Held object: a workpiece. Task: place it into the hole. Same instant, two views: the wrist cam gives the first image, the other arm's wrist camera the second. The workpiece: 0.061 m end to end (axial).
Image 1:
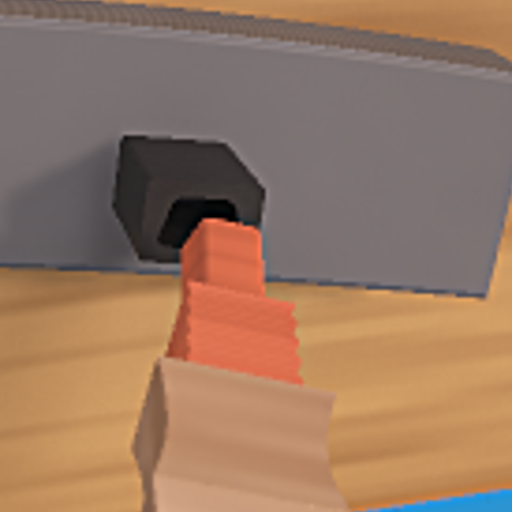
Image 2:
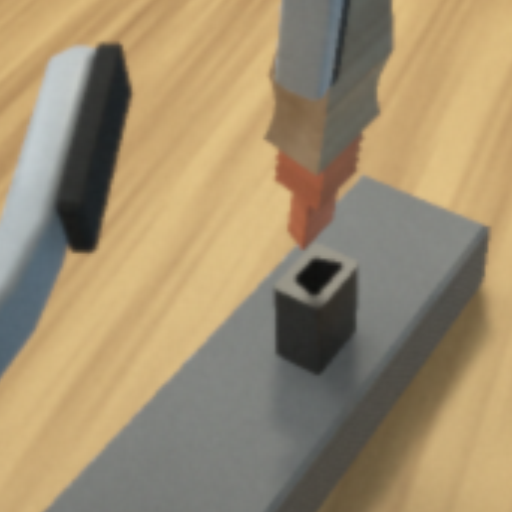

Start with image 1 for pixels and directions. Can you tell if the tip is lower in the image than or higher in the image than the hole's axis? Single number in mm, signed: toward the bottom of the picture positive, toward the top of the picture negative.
-1.6

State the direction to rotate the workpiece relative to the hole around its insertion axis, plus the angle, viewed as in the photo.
counterclockwise, 5°

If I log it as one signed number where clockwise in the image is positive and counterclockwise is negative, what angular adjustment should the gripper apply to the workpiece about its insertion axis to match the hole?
-5°

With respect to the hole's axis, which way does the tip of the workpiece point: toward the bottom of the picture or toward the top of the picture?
up

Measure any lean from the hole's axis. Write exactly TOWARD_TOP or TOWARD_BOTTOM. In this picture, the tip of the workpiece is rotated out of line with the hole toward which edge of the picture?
TOWARD_TOP

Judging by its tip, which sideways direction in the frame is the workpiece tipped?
Right

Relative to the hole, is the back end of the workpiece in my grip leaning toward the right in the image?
No

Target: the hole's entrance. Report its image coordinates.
[202, 224]

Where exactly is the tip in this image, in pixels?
[226, 241]

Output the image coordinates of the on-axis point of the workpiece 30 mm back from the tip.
[233, 448]

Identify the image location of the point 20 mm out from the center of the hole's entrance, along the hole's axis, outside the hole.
[252, 301]

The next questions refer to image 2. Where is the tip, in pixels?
[308, 227]

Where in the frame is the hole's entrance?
[316, 274]

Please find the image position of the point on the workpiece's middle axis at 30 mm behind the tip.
[324, 110]

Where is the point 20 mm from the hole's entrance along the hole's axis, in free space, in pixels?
[317, 178]

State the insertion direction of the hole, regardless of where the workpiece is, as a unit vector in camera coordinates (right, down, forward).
[-0.03, 0.81, 0.58]

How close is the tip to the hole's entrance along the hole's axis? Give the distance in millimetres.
9.4 mm

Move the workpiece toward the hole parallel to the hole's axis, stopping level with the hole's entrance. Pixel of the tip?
[308, 270]

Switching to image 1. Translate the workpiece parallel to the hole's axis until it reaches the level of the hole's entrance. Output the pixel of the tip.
[203, 208]

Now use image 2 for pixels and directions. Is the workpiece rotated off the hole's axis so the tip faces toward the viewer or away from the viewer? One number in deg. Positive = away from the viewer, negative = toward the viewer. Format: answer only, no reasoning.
16

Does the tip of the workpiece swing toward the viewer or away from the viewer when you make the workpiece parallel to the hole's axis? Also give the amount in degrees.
toward, 16°
